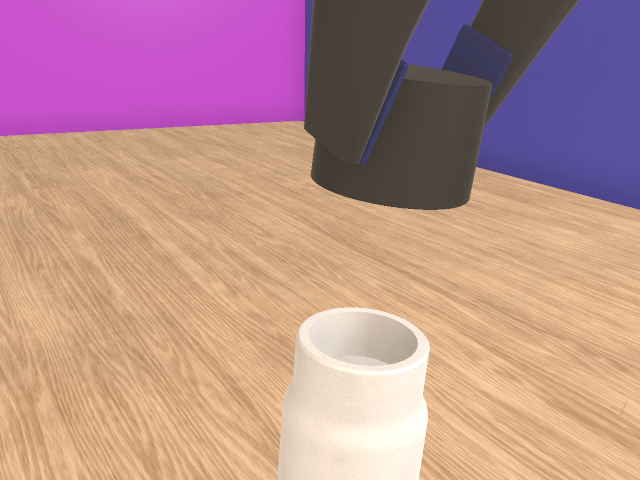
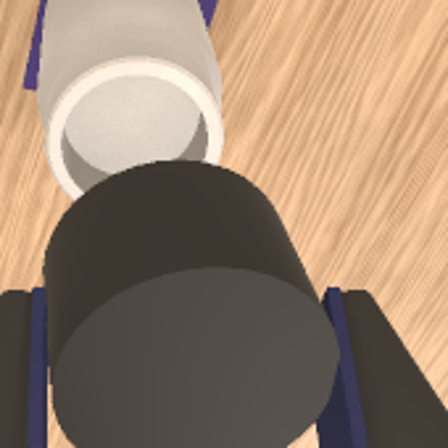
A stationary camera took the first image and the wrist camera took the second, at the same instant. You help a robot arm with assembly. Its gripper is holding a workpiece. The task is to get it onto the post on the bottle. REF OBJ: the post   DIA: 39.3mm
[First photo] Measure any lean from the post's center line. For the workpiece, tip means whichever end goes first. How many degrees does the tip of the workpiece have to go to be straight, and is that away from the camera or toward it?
3.4°, away from the camera

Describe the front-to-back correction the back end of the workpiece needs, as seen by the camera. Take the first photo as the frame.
Leaning toward the camera

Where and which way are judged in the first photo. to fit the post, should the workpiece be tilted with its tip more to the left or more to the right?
right

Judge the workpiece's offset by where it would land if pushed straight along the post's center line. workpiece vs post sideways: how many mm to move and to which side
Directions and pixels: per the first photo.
3 mm, left

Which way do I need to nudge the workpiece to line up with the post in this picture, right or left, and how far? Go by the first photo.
Left, 3 mm

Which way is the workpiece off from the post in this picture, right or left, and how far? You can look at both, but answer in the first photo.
Right, 3 mm

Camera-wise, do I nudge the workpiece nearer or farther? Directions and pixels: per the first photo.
nearer

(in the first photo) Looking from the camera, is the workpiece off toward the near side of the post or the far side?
Far side
